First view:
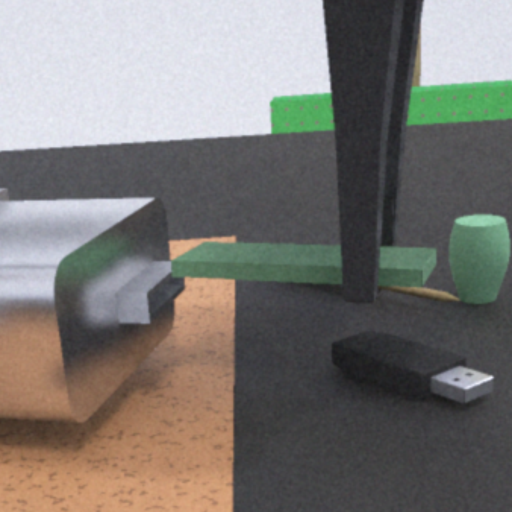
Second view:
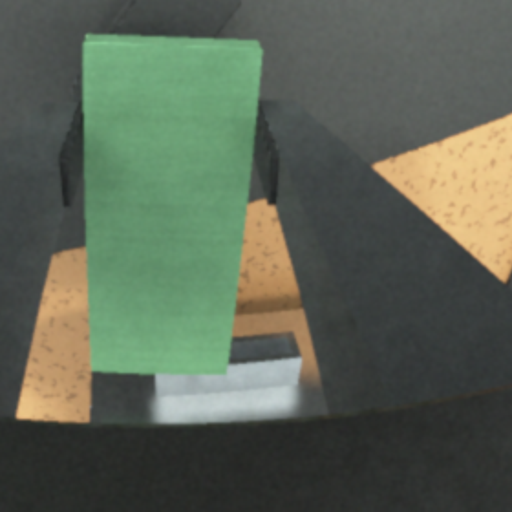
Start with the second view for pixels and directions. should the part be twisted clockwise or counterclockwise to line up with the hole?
counterclockwise
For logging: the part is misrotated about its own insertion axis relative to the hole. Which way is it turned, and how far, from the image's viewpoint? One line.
clockwise 4 degrees
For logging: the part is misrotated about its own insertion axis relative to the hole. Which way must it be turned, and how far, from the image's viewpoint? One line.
counterclockwise 4 degrees
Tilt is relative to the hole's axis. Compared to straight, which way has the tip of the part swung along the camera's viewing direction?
Toward the camera
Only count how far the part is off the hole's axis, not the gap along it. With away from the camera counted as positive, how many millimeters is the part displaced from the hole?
-7.3 mm
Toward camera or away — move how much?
7.3 mm away from the camera.
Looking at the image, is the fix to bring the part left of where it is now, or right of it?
The fix is to bring it right.
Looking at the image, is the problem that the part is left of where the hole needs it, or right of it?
It's left of it.
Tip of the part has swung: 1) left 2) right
1
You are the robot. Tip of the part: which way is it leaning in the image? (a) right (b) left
b
